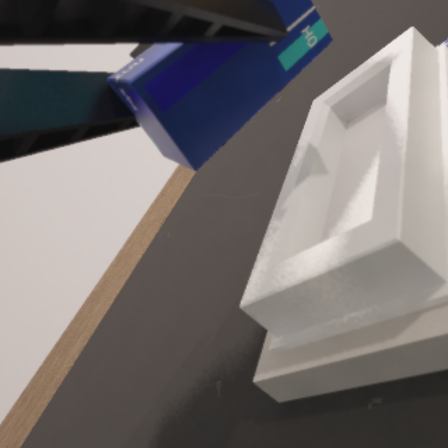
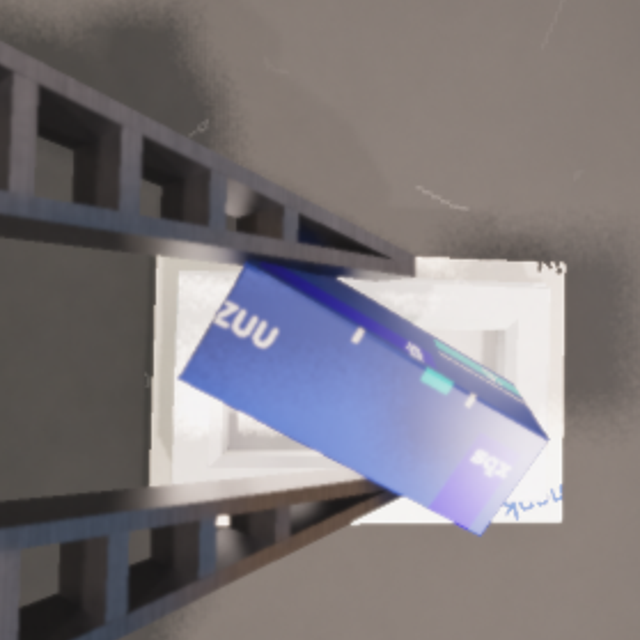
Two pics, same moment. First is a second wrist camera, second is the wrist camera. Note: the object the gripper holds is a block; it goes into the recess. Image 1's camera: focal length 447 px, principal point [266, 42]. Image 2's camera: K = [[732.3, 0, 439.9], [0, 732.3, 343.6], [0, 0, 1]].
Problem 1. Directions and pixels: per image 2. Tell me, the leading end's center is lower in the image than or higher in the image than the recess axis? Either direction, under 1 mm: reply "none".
higher
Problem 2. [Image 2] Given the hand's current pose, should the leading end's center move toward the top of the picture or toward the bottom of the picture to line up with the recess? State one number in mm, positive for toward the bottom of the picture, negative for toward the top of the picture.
6
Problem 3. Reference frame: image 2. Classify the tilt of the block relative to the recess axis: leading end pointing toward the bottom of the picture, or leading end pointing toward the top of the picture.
up
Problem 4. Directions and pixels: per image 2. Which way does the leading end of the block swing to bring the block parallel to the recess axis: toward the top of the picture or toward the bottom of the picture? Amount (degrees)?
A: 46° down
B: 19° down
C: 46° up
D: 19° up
B
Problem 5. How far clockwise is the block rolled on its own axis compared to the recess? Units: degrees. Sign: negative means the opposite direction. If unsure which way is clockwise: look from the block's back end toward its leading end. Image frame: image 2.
30
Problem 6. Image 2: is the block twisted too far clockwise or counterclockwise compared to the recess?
clockwise
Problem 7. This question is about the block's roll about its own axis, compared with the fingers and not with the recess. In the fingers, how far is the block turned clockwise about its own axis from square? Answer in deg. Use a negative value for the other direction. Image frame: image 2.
30
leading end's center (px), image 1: [252, 97]
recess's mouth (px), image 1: [339, 143]
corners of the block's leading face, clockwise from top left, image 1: [166, 157], [292, 45], [331, 42], [196, 170]
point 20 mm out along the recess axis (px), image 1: [279, 90]
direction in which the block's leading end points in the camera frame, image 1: [0.50, 0.82, 0.28]
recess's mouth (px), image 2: [367, 390]
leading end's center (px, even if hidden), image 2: [365, 356]
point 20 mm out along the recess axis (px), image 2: [372, 394]
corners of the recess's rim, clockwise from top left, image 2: [223, 320], [508, 328], [506, 457], [219, 456]
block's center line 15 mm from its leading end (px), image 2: [370, 389]
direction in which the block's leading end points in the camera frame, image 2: [-0.14, -0.30, 0.95]
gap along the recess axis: 23 mm
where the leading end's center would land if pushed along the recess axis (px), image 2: [361, 357]
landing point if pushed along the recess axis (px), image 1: [321, 158]
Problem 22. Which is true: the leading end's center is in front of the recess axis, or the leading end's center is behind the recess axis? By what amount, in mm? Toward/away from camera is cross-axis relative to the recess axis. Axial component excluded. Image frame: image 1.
3 mm behind
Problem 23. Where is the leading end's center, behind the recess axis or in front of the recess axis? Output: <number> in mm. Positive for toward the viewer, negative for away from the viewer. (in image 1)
-3
